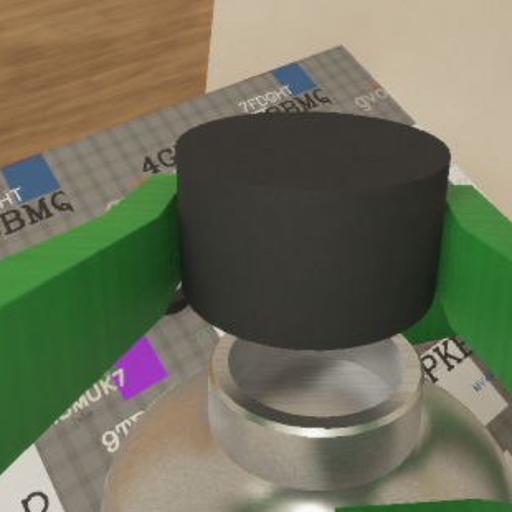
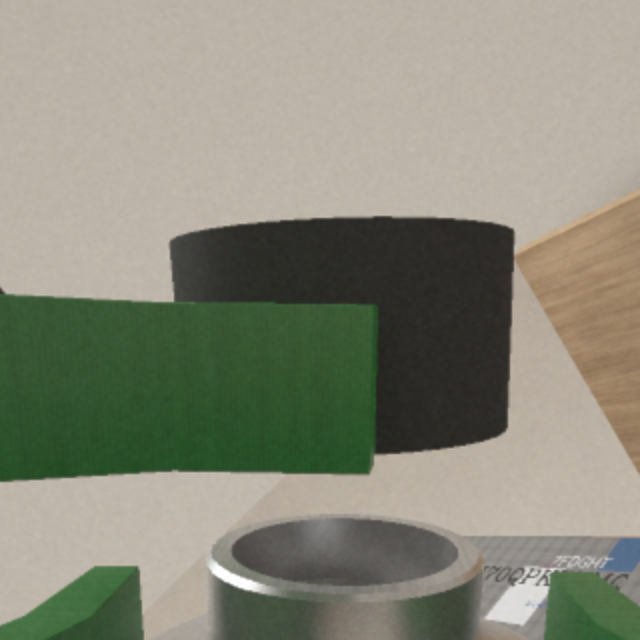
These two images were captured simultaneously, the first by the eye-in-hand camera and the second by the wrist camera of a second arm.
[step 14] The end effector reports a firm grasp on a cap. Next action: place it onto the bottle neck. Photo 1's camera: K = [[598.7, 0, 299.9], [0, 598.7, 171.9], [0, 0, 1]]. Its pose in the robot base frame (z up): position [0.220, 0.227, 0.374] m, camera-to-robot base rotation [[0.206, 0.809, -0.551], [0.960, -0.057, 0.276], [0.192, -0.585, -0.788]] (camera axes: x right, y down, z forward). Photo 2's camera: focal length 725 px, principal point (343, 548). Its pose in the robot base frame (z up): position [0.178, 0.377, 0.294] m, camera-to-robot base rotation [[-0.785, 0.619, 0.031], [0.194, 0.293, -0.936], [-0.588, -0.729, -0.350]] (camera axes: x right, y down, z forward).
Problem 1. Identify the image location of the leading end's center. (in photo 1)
(308, 275)

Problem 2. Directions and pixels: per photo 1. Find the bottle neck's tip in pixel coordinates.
(316, 357)

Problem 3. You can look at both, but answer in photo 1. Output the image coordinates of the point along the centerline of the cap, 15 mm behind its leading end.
(310, 207)

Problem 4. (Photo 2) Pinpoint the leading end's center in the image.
(346, 429)

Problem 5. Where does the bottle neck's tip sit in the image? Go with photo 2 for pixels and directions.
(344, 547)

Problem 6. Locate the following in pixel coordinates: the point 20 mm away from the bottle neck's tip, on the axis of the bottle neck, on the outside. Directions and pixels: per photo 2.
(346, 426)

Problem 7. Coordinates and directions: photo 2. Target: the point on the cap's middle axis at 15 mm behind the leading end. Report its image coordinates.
(344, 333)

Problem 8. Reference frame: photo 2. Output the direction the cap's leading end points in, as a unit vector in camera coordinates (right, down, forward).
[0.03, 0.96, 0.29]

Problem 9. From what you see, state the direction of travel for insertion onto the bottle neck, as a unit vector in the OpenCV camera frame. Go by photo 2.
[-0.01, 0.95, 0.30]

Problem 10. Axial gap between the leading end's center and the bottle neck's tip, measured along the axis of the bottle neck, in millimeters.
19.2 mm

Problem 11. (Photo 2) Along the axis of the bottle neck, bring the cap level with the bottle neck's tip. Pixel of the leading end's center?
(345, 543)

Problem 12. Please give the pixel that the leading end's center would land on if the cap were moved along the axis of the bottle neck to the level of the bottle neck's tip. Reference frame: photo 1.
(305, 357)

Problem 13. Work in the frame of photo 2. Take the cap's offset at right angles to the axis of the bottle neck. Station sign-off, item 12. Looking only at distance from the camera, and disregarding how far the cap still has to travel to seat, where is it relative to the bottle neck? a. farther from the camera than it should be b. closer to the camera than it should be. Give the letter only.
a

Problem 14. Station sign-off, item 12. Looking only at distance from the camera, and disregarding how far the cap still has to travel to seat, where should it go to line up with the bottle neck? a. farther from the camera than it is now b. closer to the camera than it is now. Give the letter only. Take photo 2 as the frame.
b

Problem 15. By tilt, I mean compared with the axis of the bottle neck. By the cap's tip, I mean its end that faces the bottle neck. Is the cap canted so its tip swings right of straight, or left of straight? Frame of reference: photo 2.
Right

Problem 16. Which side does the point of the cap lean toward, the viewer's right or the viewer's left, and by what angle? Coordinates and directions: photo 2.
The viewer's right, 2°
